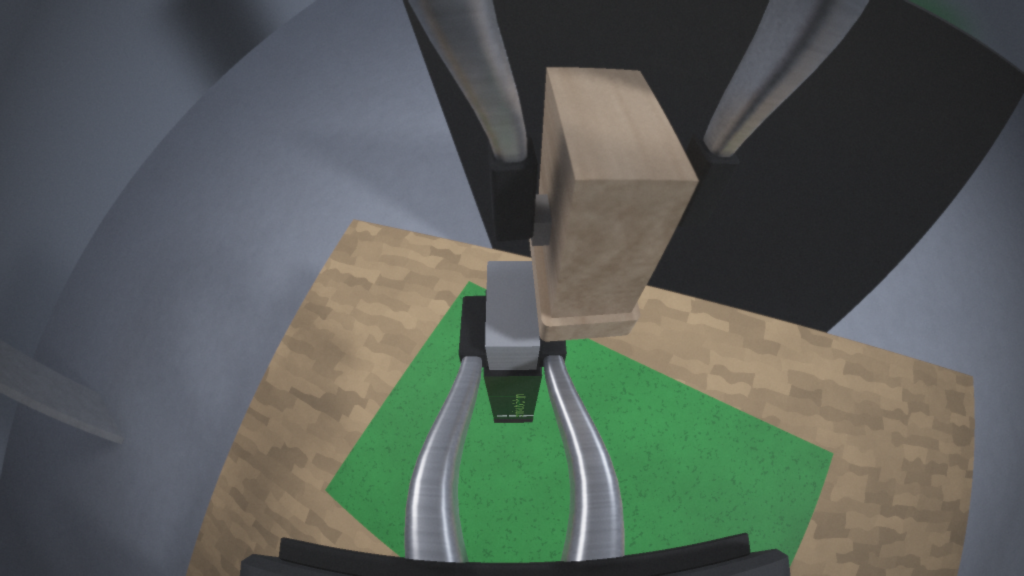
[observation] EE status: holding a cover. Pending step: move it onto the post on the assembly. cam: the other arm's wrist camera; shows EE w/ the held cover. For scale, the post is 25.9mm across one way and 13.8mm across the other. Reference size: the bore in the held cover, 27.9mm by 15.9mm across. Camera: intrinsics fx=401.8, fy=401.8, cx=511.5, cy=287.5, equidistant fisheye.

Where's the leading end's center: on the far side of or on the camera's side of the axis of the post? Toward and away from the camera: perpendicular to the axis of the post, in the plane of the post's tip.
Far side
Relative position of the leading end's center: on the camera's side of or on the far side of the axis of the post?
Far side
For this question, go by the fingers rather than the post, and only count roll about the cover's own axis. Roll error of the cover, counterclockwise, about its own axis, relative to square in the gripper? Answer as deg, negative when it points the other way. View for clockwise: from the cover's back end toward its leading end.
-3
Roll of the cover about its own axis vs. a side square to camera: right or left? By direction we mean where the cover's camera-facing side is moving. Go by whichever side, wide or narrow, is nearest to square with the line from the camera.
Right
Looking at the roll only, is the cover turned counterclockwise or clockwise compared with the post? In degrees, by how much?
Counterclockwise, 3°
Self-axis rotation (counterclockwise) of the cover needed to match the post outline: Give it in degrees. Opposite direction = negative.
-3
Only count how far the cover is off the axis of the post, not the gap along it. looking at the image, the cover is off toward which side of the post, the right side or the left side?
the right side
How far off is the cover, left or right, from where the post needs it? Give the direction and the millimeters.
15.9 mm right
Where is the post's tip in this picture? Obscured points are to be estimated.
(512, 301)
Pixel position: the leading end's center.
(577, 276)
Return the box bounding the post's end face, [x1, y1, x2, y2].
[485, 260, 540, 346]
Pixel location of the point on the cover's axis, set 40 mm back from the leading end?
(605, 157)
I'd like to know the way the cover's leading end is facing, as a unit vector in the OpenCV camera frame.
[0.01, 0.50, 0.87]
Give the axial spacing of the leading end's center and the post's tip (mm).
8.1 mm
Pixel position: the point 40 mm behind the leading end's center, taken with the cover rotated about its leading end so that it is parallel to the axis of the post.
(605, 157)
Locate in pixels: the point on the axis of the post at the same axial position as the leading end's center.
(512, 285)
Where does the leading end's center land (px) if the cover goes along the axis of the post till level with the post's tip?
(573, 292)
